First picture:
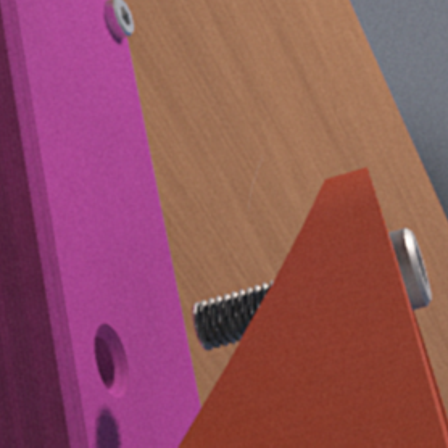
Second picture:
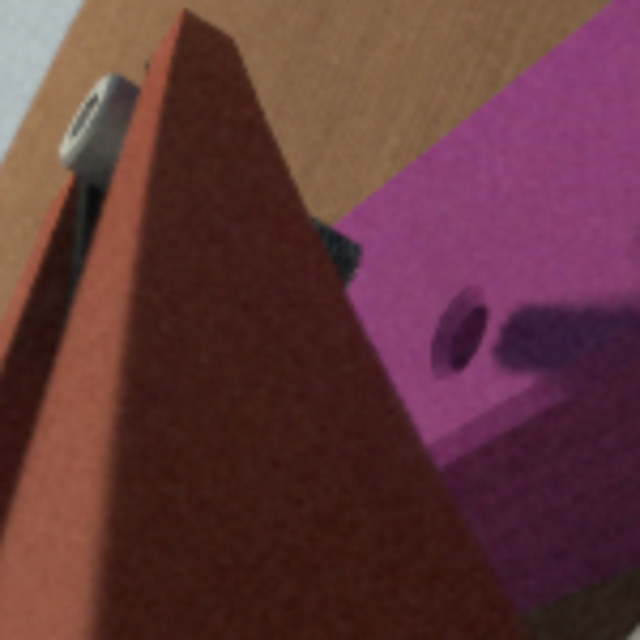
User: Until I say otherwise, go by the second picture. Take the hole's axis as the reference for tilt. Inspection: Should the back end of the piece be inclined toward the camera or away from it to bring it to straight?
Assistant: The back end should be inclined 1.7° toward the camera.
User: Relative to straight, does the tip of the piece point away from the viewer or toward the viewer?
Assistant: toward
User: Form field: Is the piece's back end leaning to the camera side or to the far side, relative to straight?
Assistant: The back end leans 1.7° to the far side.
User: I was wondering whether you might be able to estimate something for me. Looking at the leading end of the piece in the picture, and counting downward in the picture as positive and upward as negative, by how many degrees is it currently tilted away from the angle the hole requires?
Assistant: +3.1°
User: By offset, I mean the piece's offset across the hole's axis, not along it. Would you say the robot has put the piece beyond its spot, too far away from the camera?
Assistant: Yes
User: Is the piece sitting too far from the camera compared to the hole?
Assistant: Yes
